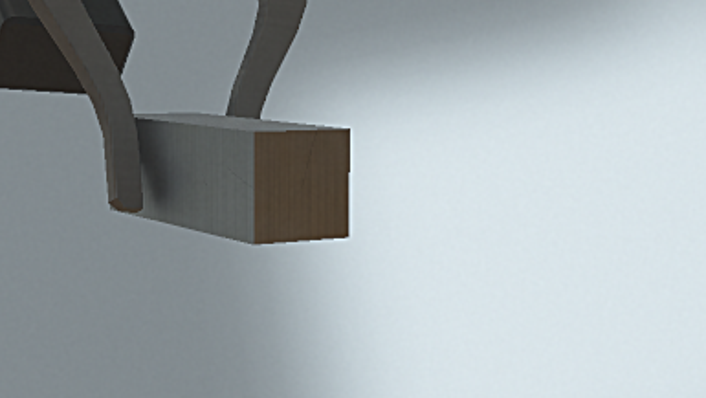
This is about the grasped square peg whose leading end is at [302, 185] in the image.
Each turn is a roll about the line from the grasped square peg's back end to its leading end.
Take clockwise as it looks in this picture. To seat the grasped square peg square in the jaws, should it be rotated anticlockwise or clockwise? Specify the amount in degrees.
clockwise, 6°
